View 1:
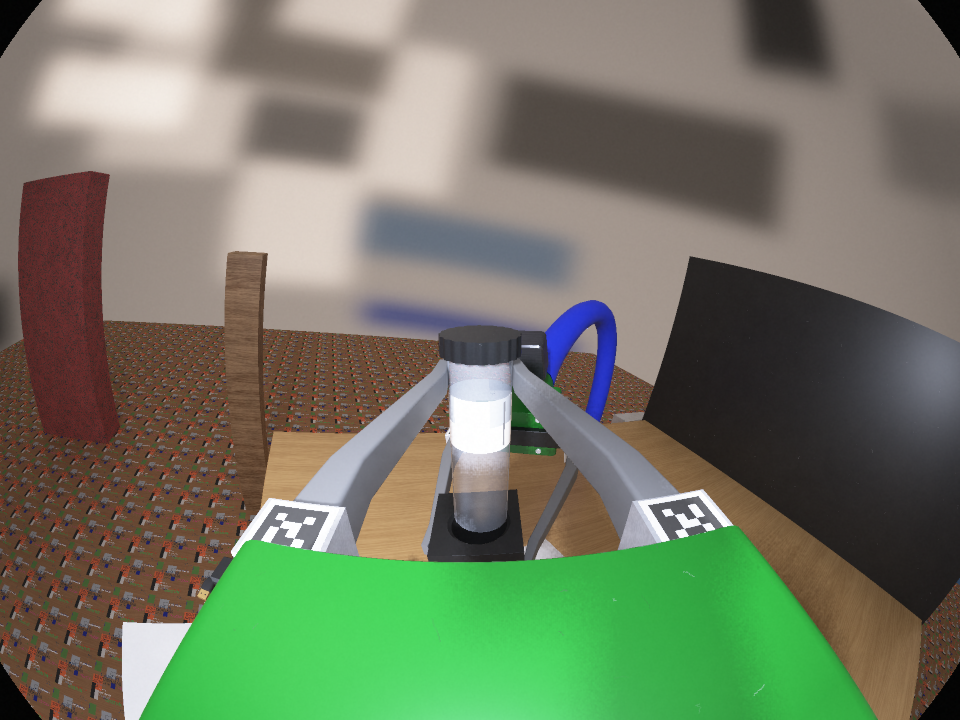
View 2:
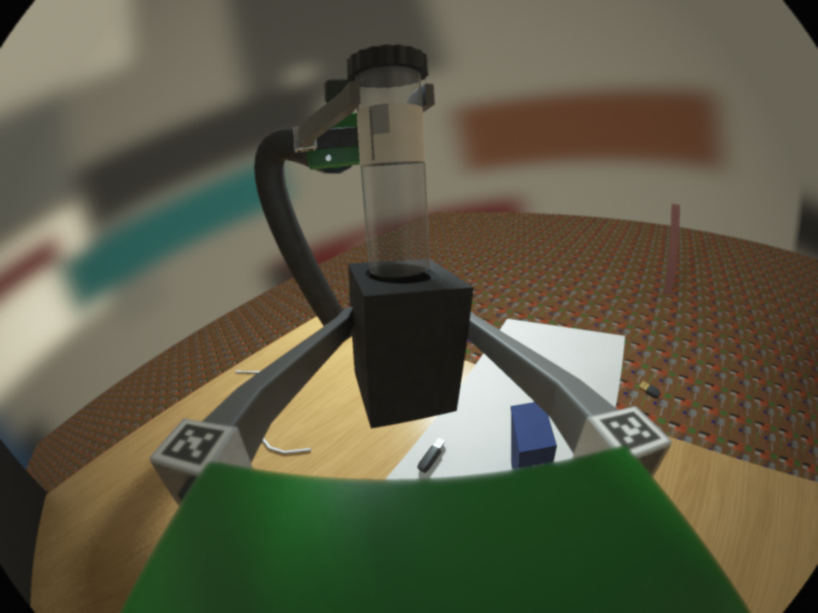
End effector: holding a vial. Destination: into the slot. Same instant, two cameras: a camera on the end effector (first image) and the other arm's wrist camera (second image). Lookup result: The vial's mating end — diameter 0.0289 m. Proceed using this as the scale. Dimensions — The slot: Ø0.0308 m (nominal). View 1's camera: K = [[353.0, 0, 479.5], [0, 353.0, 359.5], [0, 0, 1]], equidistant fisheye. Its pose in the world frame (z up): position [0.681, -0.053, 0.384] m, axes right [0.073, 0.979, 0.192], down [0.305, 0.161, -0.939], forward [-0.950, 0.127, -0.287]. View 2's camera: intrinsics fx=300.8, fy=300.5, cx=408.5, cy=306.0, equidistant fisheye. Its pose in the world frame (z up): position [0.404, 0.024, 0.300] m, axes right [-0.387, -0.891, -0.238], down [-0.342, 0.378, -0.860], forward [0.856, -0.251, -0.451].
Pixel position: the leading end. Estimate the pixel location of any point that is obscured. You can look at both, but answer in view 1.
(480, 515)

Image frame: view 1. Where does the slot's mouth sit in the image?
(478, 522)

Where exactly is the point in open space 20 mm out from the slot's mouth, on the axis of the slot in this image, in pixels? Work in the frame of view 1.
(475, 495)

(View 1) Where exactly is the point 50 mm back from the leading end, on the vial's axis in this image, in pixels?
(480, 438)

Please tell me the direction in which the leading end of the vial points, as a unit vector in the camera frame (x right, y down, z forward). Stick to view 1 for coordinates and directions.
[0.00, 0.96, 0.28]

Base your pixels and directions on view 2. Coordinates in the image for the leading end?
(399, 269)

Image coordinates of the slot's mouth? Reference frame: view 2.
(400, 272)

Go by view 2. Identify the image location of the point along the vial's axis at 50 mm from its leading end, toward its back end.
(392, 164)

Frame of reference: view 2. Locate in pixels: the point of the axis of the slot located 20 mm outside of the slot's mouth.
(401, 232)

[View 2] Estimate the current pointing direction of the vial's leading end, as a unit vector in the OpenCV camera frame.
[0.05, 0.91, 0.41]

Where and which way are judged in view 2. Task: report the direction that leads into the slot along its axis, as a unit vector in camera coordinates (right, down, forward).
[-0.03, 0.92, 0.38]

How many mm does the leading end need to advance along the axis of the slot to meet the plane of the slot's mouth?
2.6 mm

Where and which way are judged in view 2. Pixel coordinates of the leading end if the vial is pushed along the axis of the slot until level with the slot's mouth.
(399, 274)

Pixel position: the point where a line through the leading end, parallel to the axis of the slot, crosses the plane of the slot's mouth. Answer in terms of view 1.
(481, 519)

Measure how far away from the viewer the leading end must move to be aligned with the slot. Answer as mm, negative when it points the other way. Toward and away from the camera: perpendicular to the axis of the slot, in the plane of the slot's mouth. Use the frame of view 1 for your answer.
-2.5
